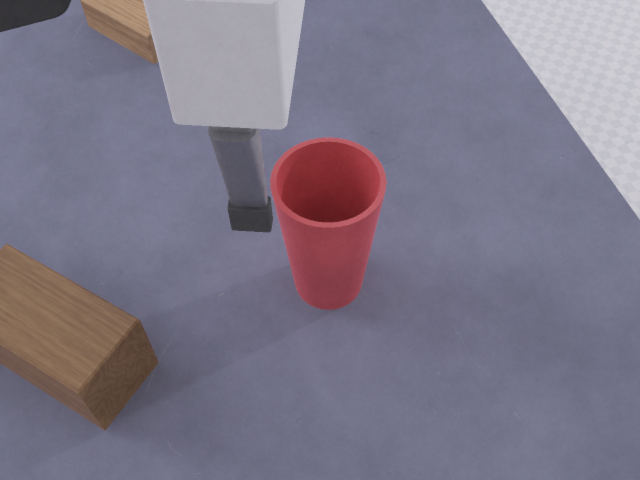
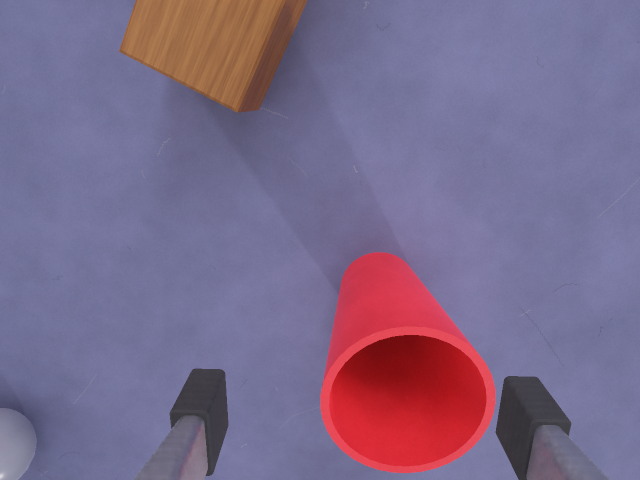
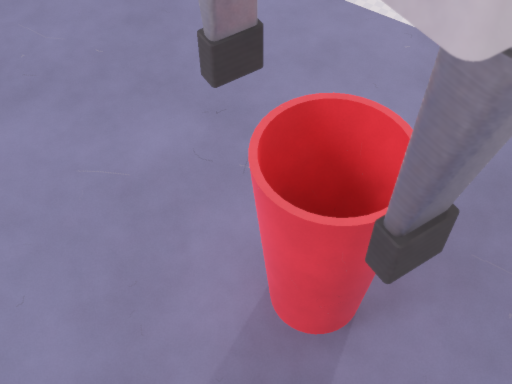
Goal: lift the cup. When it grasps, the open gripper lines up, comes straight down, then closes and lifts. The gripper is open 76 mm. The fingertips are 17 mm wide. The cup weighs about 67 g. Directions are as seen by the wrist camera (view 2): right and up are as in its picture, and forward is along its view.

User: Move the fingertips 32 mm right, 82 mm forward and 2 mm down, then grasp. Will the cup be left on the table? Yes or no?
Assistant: Yes

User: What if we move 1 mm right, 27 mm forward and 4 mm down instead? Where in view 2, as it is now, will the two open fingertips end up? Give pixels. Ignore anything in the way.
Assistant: (245, 383) and (468, 388)

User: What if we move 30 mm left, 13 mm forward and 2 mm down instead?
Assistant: (140, 388) and (384, 394)

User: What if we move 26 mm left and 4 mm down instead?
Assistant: (134, 414) and (404, 421)

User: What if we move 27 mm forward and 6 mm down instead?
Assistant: (244, 388) and (466, 394)

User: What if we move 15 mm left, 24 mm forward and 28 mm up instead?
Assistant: (198, 289) and (425, 294)

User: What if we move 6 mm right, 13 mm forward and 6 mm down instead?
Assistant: (254, 403) and (500, 409)

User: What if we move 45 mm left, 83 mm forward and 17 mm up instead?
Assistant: (169, 299) and (330, 302)
